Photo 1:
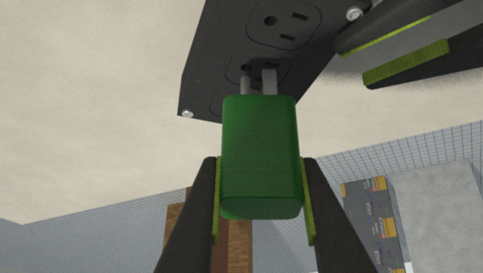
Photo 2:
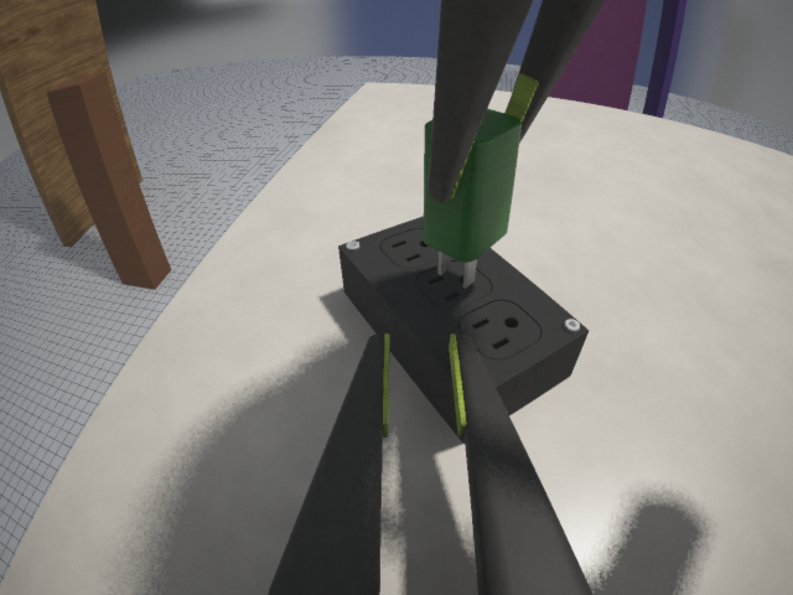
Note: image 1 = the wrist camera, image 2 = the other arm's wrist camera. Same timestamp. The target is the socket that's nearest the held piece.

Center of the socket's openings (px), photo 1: (257, 70)
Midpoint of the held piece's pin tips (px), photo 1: (257, 78)
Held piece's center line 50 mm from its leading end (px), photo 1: (259, 171)
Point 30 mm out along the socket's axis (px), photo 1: (258, 119)
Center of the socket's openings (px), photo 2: (453, 283)
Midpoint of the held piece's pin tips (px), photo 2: (463, 271)
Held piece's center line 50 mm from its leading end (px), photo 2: (471, 164)
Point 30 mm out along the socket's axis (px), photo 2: (458, 226)
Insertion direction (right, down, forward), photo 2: [0.01, 0.72, 0.69]
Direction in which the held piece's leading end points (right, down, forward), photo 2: [0.02, 0.72, 0.69]
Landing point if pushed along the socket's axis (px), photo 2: (461, 286)
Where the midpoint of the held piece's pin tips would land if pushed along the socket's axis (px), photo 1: (257, 65)
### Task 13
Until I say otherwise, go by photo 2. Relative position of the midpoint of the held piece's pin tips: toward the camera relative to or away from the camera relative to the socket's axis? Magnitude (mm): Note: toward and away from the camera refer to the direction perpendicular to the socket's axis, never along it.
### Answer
Toward, 1.8 mm
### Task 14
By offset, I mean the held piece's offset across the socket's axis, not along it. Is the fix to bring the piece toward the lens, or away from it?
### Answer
Away from the lens, 1.8 mm.
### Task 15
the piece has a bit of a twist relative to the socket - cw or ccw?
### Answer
ccw
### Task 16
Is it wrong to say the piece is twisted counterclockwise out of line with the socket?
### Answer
No
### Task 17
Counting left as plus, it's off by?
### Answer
-3.5 mm
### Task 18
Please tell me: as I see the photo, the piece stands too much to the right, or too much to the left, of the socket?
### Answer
Too much to the right
